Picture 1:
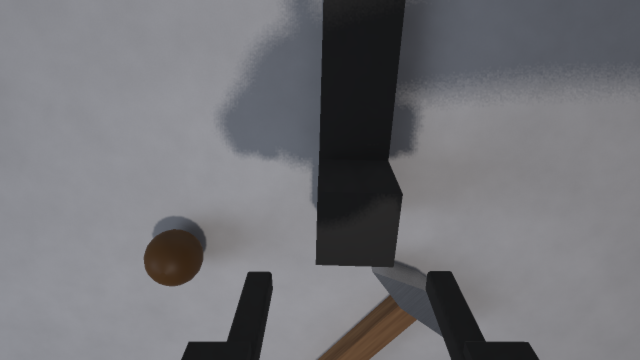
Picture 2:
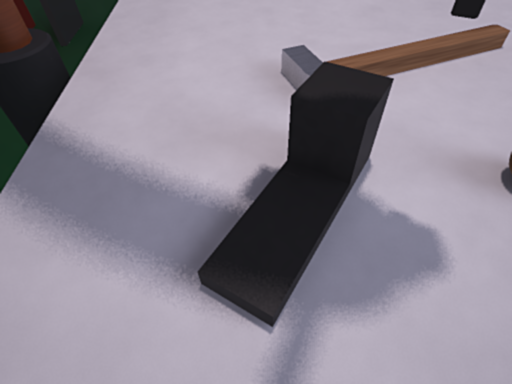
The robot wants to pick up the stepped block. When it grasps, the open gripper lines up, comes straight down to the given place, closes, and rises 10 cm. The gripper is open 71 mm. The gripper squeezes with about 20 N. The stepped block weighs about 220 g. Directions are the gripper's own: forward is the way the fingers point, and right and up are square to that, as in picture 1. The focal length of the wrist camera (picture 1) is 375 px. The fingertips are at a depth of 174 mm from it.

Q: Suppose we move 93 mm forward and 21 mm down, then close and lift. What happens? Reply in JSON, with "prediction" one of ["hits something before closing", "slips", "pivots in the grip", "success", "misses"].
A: {"prediction": "success"}
